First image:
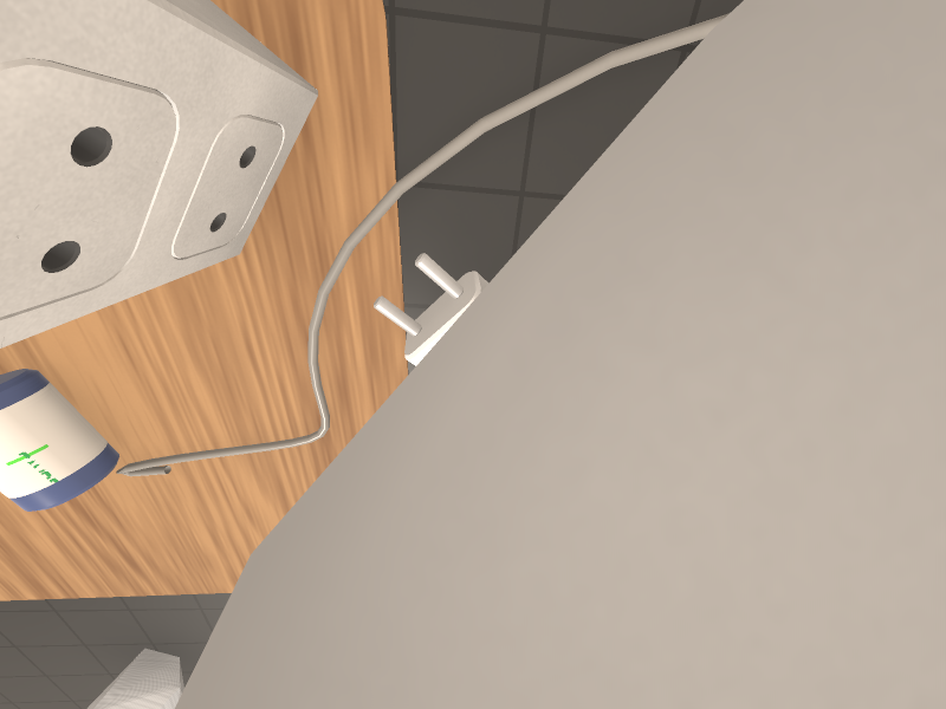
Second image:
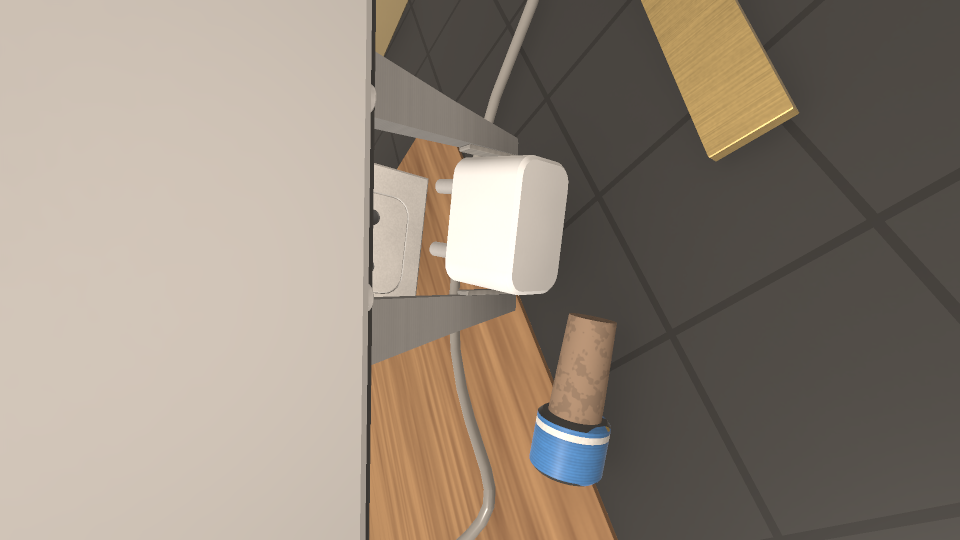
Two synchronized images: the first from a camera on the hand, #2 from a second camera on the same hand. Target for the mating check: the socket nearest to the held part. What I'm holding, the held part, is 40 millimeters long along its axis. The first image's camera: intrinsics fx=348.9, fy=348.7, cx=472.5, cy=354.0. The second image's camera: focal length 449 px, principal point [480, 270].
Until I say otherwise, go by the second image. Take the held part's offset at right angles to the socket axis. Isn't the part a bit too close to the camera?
No
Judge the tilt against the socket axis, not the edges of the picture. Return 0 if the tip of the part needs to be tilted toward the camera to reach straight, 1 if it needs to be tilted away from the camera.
1
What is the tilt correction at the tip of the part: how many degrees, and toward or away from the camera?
6° away from the camera
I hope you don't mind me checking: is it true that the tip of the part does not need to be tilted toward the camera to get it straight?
Yes
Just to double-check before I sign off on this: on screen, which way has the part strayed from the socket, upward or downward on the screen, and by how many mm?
Upward, 5.1 mm
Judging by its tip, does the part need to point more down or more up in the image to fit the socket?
down
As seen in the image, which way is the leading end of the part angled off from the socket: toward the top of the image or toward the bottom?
top
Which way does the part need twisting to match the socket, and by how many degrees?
Clockwise, 6°
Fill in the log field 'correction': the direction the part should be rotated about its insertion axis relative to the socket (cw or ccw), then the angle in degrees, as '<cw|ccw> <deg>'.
cw 6
